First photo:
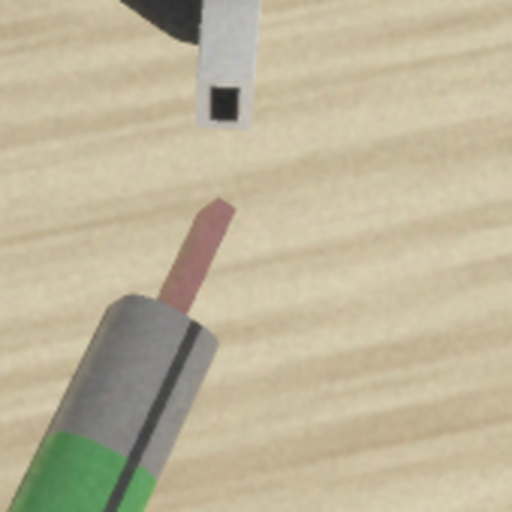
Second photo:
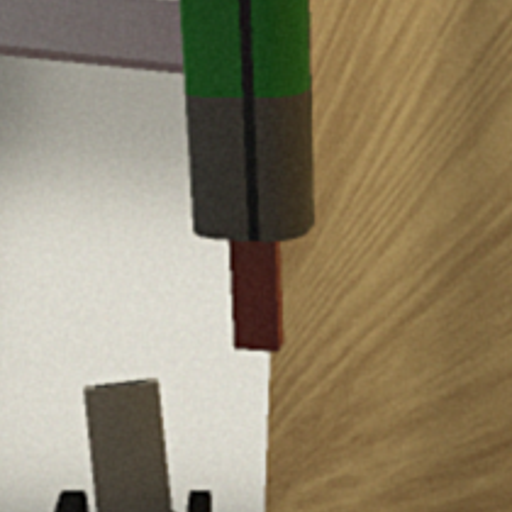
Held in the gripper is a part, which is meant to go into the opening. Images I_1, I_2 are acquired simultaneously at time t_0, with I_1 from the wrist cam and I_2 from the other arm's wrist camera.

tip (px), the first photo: (217, 209)
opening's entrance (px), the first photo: (224, 104)
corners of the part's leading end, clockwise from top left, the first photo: (197, 211), (217, 196), (237, 208), (216, 222)
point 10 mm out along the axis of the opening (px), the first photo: (216, 196)
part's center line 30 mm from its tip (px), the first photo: (100, 457)
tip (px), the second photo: (258, 347)
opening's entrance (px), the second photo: (120, 384)
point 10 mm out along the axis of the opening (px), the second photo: (111, 298)
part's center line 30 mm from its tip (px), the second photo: (248, 93)
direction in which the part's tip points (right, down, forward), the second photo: [0.03, 0.94, 0.34]
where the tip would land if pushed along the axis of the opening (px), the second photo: (260, 367)
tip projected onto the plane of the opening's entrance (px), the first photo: (219, 190)
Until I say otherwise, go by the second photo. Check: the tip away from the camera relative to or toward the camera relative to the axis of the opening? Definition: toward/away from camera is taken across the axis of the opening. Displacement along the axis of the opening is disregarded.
away
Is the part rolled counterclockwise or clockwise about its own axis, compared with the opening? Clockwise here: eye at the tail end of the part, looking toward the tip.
clockwise
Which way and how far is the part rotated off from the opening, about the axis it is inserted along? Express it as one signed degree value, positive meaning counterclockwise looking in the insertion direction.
-24°
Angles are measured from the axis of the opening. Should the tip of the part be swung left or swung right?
It should be swung right.
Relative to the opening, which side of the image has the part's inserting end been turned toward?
Left
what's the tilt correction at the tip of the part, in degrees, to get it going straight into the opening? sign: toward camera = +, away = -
+18°
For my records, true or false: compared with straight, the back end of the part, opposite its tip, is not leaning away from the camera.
True
